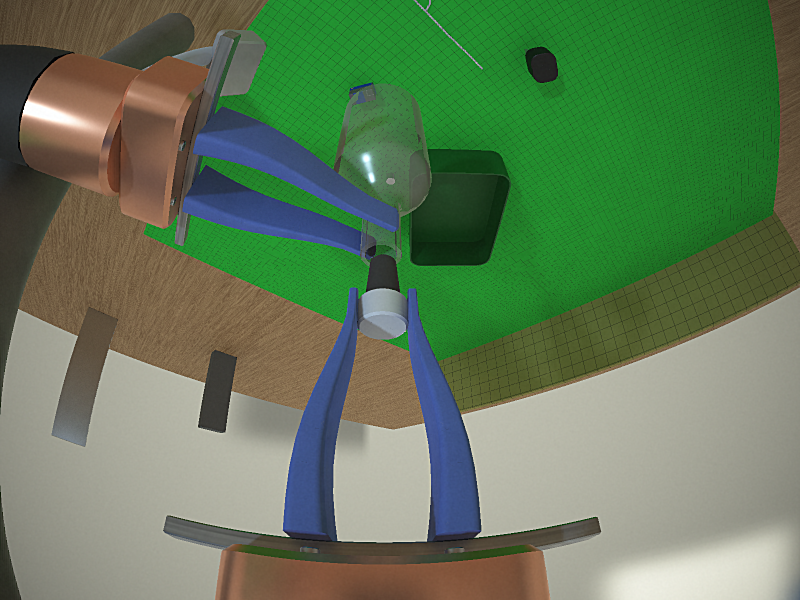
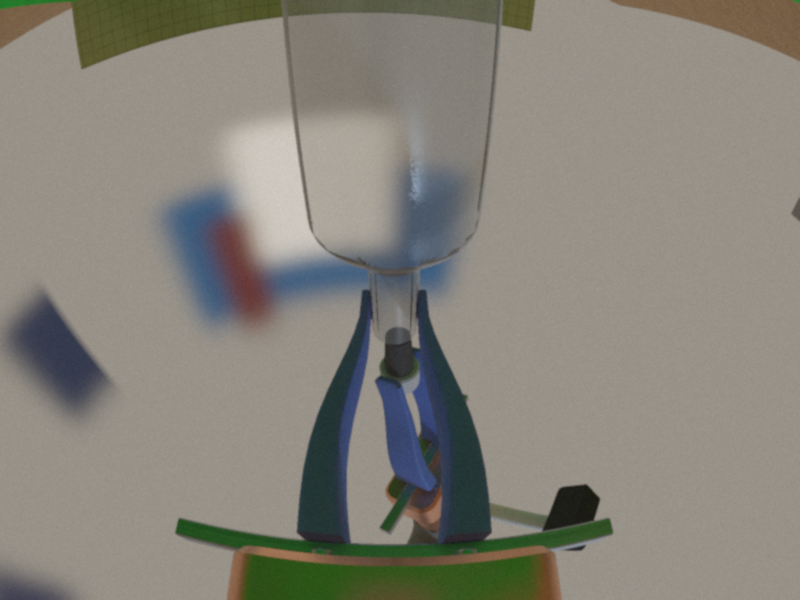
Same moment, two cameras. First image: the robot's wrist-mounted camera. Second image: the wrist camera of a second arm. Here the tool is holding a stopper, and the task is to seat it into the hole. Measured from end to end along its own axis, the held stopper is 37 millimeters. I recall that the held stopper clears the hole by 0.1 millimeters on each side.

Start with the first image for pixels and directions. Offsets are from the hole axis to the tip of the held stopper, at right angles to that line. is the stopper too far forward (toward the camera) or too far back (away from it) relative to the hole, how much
too far forward, 1.4 mm
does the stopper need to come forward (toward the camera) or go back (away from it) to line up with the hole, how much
back, 1.4 mm
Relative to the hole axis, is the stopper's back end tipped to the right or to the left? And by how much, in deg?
0 degrees
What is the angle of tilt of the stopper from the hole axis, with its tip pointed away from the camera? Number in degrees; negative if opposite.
2
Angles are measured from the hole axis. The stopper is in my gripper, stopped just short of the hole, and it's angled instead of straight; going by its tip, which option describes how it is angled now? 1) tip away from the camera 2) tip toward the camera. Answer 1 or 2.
1
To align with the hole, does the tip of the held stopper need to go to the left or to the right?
left
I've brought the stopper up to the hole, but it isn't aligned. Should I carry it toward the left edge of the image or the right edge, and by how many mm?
The left edge, 1.1 mm
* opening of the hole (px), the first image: (381, 255)
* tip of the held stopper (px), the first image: (383, 263)
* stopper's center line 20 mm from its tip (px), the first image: (382, 296)
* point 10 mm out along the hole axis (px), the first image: (380, 271)
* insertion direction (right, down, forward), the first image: [-0.02, -0.83, 0.55]
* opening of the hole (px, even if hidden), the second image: (394, 327)
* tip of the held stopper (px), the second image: (398, 336)
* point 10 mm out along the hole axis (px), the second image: (394, 341)
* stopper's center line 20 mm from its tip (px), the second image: (399, 361)
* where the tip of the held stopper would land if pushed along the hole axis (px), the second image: (398, 327)
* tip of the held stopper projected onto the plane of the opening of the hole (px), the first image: (383, 253)
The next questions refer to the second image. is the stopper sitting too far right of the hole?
yes
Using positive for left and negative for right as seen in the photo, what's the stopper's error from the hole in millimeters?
-1.7 mm
